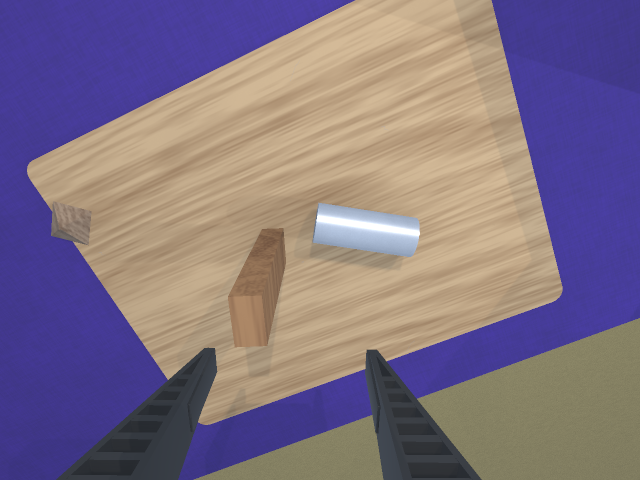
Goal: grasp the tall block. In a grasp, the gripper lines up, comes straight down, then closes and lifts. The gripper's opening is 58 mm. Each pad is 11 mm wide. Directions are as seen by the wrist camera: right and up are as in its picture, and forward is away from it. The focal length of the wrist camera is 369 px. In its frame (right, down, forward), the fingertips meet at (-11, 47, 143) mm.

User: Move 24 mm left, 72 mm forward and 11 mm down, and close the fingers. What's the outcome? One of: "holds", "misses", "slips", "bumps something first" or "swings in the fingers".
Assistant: misses
